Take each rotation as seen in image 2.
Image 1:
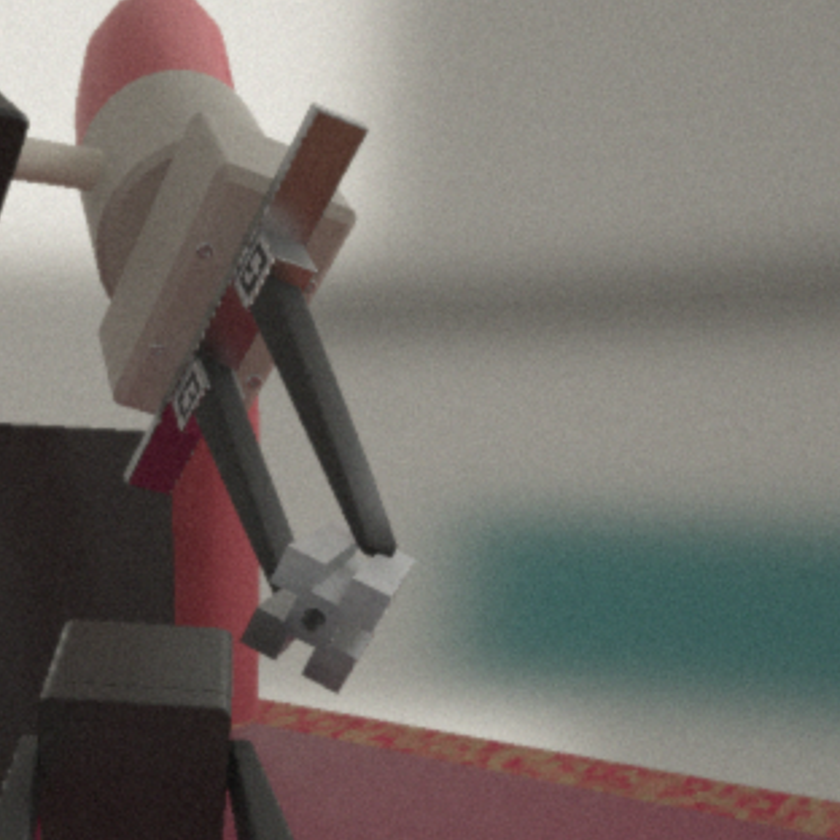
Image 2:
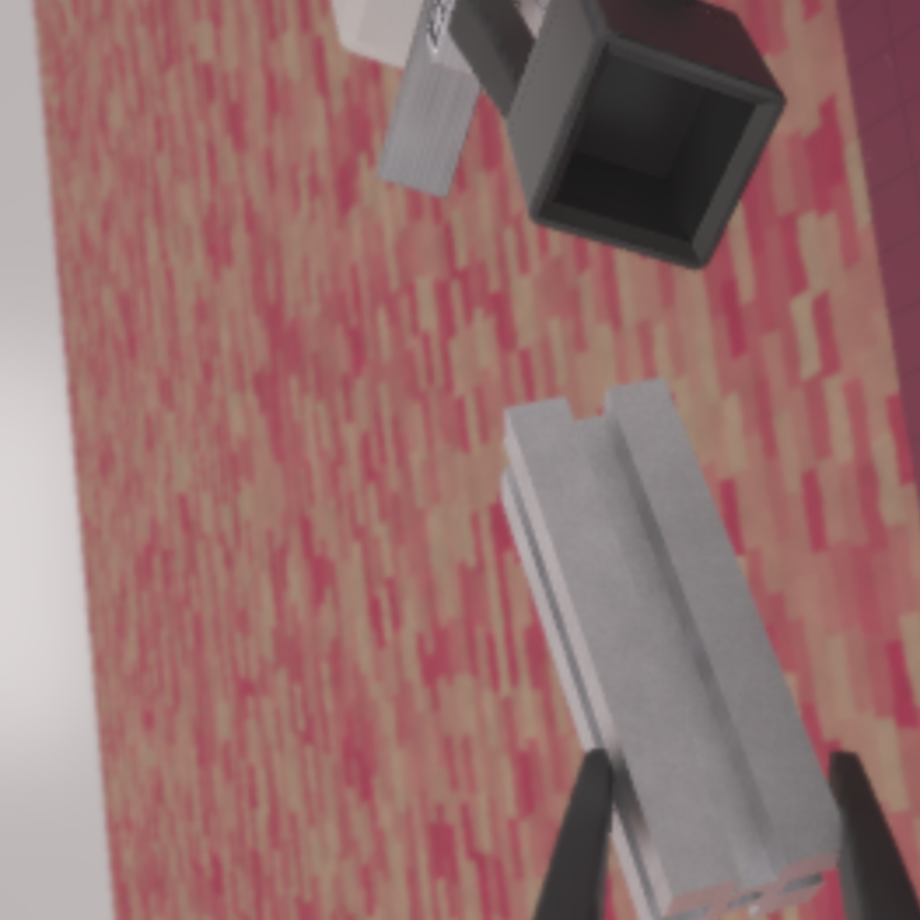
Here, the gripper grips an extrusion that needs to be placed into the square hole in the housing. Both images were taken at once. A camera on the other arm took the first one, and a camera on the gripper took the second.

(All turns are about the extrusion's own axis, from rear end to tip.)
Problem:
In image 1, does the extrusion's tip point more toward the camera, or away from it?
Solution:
toward

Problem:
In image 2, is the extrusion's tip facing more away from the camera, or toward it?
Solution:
away

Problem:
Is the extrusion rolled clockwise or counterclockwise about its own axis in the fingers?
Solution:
clockwise

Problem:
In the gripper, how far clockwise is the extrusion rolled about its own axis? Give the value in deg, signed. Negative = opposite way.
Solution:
8
